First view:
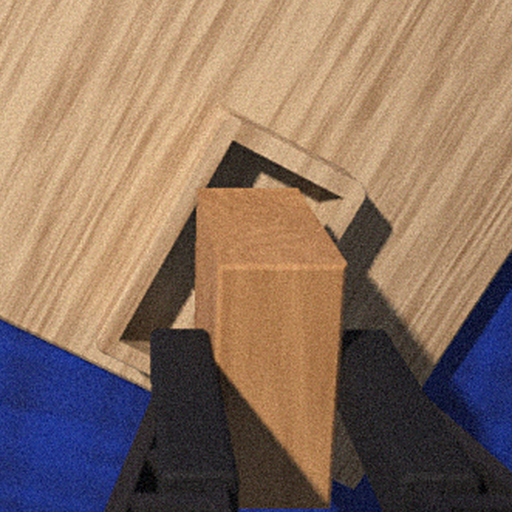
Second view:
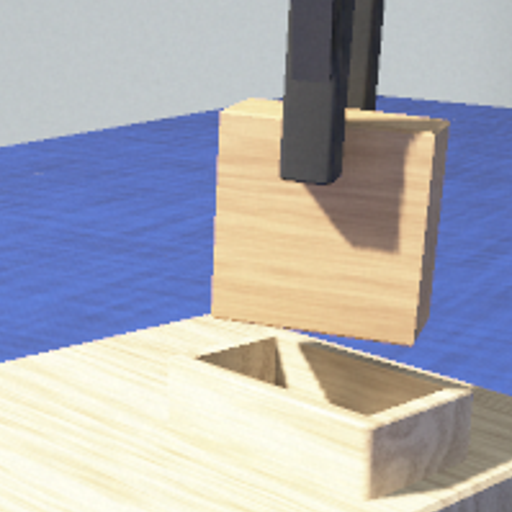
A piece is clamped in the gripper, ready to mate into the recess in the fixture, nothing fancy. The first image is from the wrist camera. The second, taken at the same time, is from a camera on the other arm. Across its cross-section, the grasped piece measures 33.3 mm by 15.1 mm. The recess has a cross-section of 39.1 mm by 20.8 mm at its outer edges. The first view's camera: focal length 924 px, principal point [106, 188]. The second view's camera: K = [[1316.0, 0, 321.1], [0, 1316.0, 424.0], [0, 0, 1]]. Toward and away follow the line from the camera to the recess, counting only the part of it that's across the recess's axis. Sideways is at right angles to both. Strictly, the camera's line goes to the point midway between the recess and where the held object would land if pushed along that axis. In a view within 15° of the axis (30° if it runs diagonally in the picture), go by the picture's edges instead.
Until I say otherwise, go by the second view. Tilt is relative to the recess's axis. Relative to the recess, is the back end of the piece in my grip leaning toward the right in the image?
Yes
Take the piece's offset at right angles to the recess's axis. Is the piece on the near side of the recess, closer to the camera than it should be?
No
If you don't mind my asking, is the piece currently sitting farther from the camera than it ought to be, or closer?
farther
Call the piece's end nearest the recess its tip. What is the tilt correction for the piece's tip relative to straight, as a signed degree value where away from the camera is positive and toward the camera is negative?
-2°
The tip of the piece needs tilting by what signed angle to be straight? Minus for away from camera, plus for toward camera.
+2°
